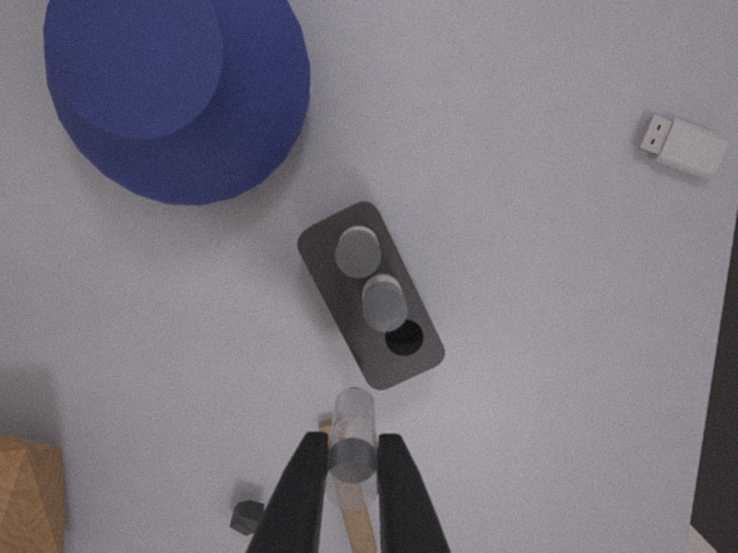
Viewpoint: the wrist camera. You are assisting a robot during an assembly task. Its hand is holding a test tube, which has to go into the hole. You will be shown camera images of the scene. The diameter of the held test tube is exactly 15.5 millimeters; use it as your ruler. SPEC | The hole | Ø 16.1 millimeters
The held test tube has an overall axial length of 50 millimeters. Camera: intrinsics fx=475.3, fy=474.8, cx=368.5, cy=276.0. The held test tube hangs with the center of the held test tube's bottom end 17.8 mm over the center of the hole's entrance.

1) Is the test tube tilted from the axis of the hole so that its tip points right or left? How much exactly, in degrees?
0 deg
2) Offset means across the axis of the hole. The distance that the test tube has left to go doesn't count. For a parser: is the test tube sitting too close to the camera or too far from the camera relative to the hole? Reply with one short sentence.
It is too far from the camera.
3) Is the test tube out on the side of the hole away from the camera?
Yes
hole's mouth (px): (404, 337)
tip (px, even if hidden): (354, 404)
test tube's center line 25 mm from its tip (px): (353, 439)
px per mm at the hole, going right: 2.4
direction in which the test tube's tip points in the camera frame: [-0.01, -0.19, 0.98]
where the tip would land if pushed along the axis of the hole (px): (355, 385)
